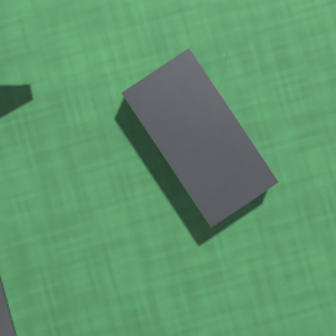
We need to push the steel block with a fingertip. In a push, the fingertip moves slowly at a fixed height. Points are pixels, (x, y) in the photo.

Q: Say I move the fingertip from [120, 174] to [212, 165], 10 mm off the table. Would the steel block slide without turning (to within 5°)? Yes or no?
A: No
